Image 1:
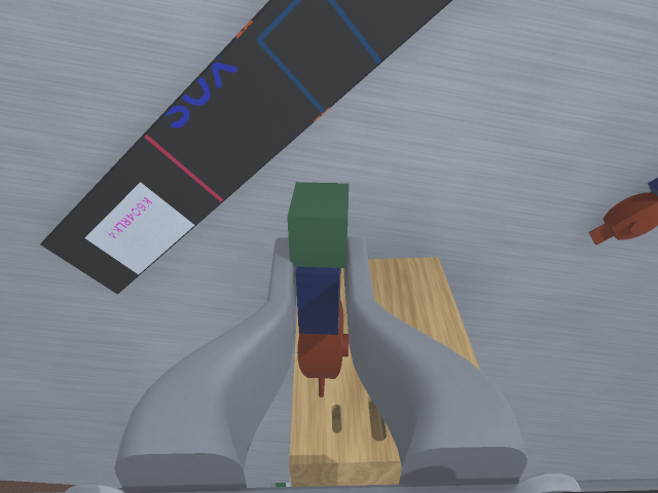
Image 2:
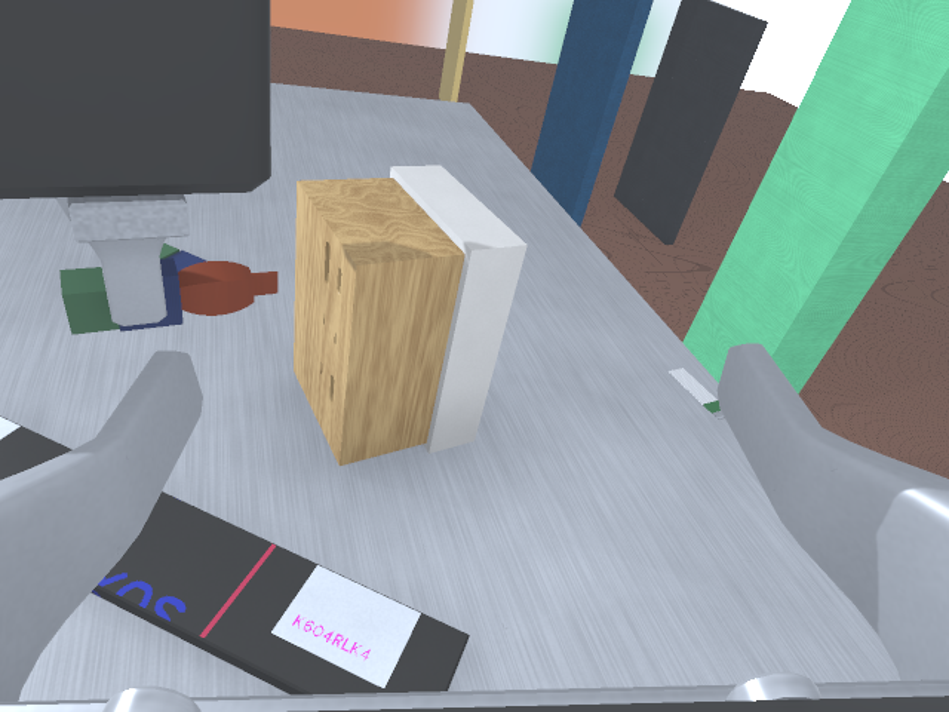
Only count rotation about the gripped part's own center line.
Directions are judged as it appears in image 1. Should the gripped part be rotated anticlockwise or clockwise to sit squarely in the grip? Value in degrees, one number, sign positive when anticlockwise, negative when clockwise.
+4
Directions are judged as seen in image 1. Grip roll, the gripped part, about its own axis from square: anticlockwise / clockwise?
Clockwise
